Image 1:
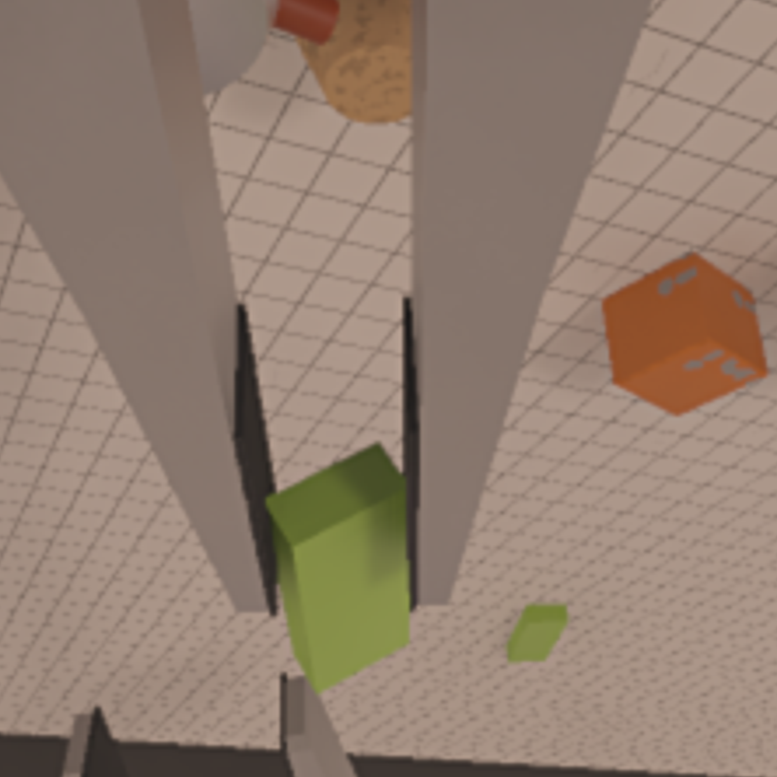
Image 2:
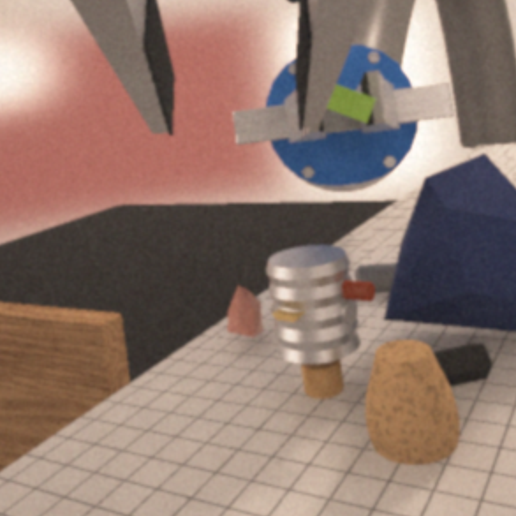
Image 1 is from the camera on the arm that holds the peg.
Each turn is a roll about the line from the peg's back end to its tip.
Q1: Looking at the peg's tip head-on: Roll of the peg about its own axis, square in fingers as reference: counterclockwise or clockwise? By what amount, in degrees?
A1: 28 deg clockwise
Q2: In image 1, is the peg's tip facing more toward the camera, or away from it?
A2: away
